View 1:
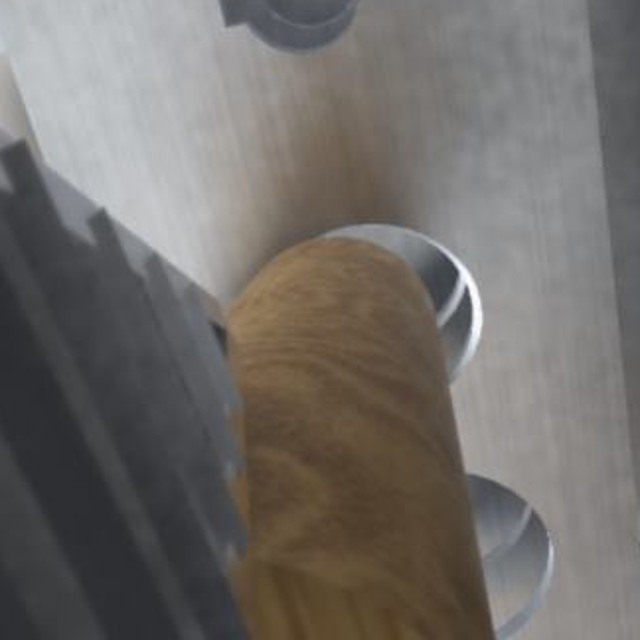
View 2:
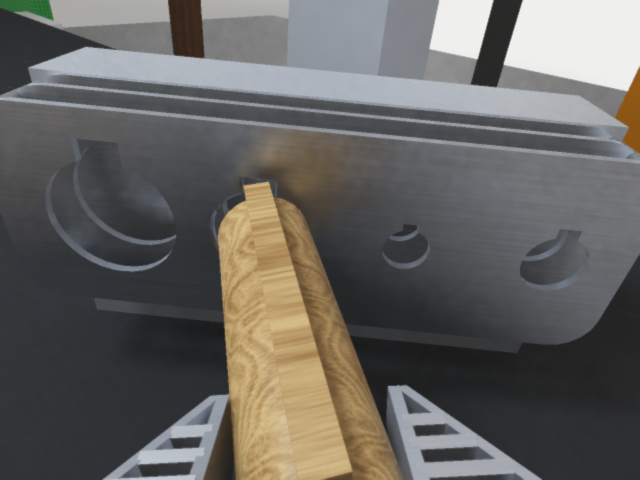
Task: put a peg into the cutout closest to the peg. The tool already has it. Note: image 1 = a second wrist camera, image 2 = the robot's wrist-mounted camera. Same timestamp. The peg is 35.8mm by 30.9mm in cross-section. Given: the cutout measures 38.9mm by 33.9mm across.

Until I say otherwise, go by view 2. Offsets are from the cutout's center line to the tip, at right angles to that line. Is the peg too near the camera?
Yes

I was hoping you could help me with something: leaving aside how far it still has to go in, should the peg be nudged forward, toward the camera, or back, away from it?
back

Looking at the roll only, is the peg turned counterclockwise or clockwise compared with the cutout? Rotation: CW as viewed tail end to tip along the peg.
counterclockwise

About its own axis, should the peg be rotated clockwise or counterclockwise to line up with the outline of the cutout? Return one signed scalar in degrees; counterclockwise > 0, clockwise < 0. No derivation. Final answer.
-7

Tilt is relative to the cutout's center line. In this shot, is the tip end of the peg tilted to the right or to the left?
It's tilted to the left.
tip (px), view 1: (337, 336)
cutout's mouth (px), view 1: (371, 324)
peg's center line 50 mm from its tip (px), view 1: (299, 475)
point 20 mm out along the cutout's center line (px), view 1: (373, 399)
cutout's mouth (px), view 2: (258, 235)
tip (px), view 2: (263, 235)
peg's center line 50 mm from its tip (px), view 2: (288, 346)
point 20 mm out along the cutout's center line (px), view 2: (247, 268)
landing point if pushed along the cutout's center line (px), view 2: (267, 225)
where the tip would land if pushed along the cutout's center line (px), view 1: (338, 313)
